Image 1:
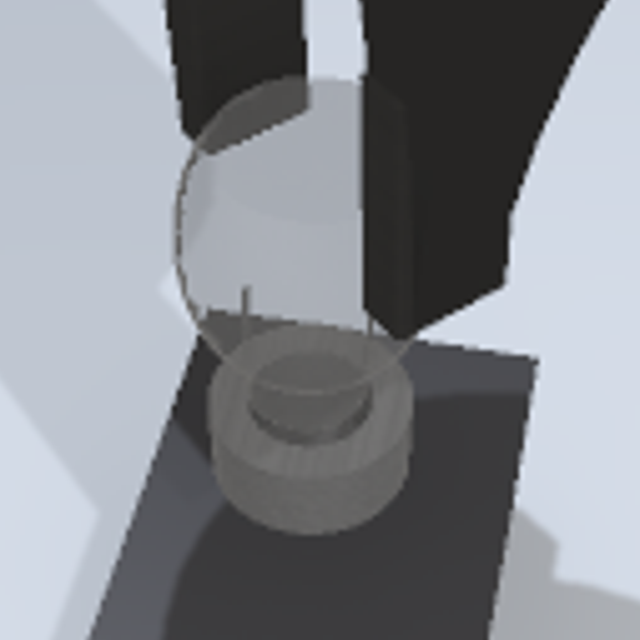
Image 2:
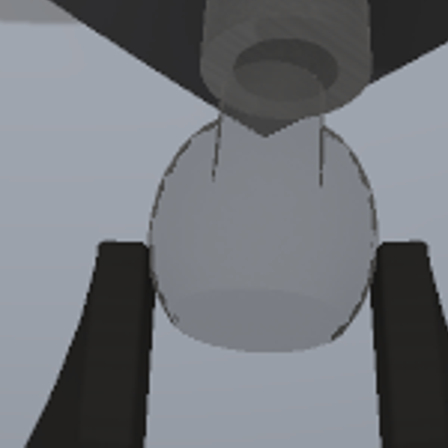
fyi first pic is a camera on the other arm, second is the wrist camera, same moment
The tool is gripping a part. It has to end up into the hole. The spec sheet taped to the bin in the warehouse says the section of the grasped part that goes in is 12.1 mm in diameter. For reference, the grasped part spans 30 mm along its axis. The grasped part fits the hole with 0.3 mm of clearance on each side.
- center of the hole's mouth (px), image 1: [310, 397]
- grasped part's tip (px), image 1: [305, 386]
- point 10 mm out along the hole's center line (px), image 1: [309, 329]
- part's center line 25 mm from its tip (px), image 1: [312, 192]
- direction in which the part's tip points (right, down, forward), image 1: [0.00, 0.56, 0.83]
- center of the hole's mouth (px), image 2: [286, 71]
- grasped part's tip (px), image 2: [273, 90]
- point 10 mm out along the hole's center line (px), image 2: [284, 138]
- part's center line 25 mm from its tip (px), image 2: [260, 280]
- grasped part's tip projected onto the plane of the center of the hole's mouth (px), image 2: [274, 63]
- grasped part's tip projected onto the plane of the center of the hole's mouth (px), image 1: [306, 413]
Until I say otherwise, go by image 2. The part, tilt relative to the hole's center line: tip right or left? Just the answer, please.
right
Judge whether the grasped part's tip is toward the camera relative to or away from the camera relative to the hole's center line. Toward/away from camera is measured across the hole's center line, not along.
toward
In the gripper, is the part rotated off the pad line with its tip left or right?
right
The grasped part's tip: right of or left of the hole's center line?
left
